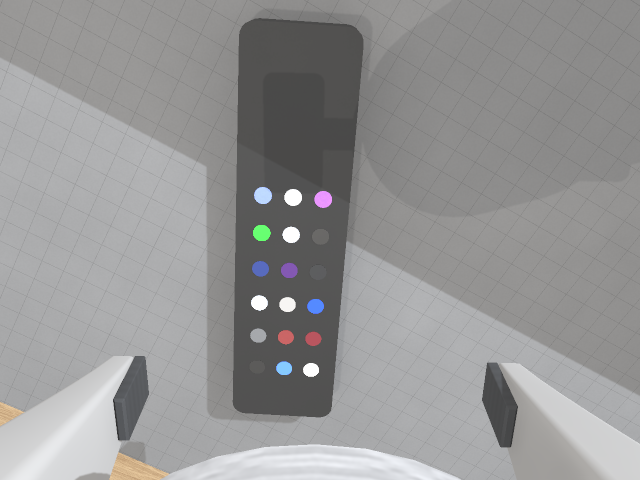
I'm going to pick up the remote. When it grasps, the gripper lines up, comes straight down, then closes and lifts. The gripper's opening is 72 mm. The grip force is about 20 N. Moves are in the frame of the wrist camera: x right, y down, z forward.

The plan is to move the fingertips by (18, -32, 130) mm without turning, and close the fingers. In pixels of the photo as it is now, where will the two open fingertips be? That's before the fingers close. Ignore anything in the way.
(275, 231) and (445, 234)

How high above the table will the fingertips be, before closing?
9 mm

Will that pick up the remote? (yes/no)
no

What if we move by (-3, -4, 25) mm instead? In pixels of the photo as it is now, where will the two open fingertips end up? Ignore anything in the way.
(165, 339) and (448, 344)

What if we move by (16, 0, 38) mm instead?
(245, 344) and (506, 349)

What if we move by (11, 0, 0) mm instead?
(198, 374) and (534, 380)

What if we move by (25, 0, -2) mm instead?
(262, 376) and (602, 382)
